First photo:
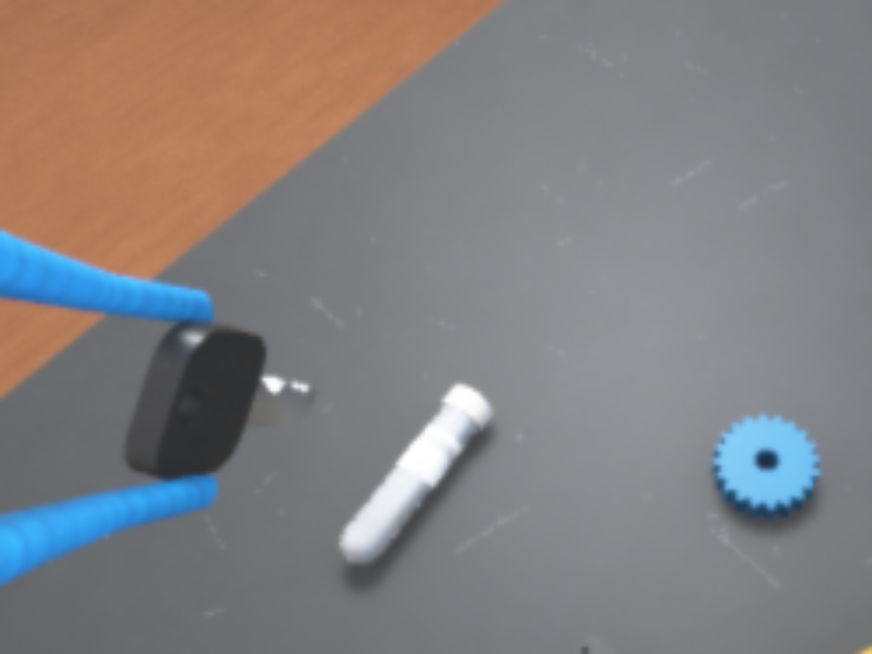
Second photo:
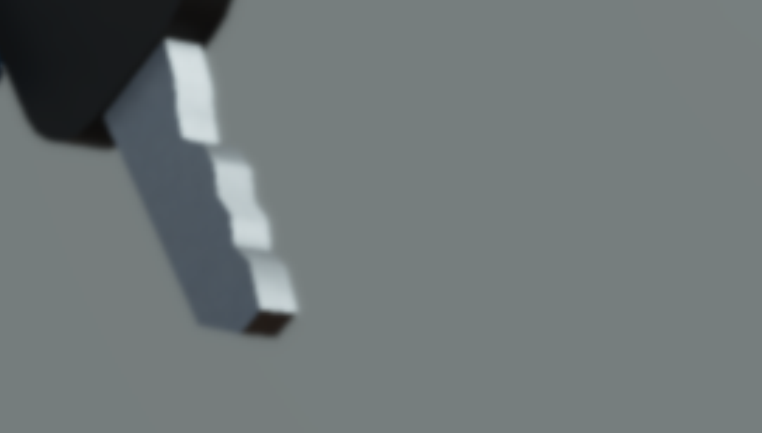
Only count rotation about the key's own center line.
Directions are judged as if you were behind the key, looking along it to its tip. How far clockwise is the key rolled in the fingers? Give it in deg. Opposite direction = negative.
19
